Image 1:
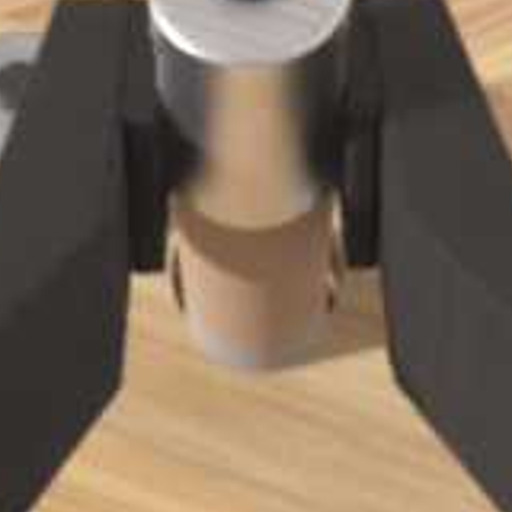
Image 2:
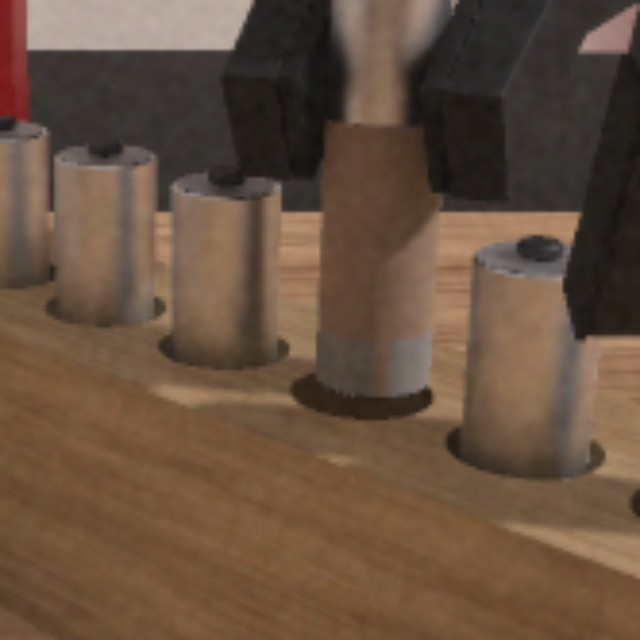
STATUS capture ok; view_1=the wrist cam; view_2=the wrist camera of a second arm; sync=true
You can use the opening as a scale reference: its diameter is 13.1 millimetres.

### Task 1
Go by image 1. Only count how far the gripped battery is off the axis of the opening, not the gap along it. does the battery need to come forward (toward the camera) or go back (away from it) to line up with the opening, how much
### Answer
back, 3 mm
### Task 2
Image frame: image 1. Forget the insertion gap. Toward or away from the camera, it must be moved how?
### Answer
Away from the camera
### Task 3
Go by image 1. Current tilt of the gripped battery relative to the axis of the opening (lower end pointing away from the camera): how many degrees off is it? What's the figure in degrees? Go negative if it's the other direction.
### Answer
0.0
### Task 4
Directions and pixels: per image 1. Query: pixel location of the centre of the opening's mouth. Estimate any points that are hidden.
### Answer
(256, 270)
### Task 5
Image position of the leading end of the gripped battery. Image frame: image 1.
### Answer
(256, 308)
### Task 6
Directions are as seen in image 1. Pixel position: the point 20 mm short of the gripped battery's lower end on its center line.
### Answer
(253, 187)
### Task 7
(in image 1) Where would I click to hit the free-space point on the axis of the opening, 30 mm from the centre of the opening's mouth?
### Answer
(251, 66)
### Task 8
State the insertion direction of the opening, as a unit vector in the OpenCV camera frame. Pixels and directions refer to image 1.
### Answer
[0.01, 0.50, 0.86]
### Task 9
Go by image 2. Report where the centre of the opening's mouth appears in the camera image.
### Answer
(361, 393)
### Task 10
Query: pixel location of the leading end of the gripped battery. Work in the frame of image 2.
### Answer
(372, 380)
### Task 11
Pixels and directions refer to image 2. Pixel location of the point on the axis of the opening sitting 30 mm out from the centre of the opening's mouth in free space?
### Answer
(376, 63)
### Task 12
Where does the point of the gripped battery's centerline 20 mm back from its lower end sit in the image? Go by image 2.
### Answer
(382, 169)
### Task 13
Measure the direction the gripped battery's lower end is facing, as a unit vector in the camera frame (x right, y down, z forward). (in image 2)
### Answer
[-0.01, 0.96, 0.29]
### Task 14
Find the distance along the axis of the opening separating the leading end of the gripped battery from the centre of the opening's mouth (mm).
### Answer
0
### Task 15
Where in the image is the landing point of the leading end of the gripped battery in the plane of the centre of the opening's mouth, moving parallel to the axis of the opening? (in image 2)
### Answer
(372, 382)
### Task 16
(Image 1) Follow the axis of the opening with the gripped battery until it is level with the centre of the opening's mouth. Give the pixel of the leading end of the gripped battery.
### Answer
(256, 308)
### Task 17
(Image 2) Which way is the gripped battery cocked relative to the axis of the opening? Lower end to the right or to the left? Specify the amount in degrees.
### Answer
0.0°
